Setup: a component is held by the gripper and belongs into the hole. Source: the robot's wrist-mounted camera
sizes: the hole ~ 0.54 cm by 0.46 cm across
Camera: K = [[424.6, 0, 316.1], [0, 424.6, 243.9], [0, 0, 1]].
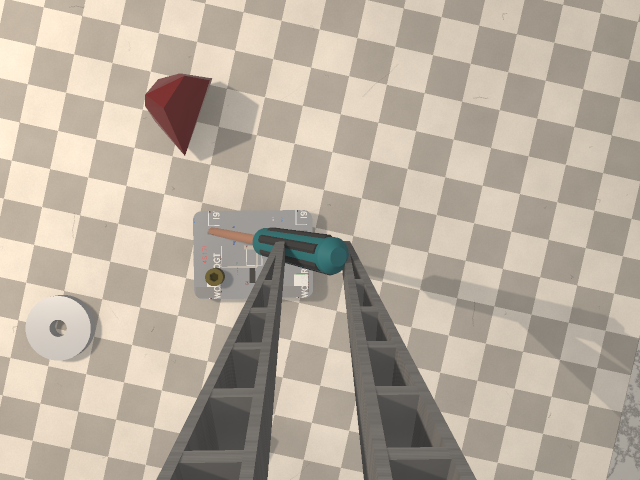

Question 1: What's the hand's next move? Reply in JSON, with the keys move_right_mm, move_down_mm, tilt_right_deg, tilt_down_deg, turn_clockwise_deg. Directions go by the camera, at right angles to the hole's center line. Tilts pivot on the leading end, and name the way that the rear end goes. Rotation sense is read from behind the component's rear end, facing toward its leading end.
{"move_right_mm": 0.9, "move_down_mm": 27.7, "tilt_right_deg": -31, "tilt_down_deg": -4, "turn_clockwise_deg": 0}
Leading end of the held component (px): (211, 231)
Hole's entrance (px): (213, 277)
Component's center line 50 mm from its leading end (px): (242, 237)
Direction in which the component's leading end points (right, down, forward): [-0.52, -0.09, 0.85]

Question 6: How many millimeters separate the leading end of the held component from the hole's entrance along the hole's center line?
Unclear when looking along the axis: probably 0 to 5 mm. A side view would help.
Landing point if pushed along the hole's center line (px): (212, 231)
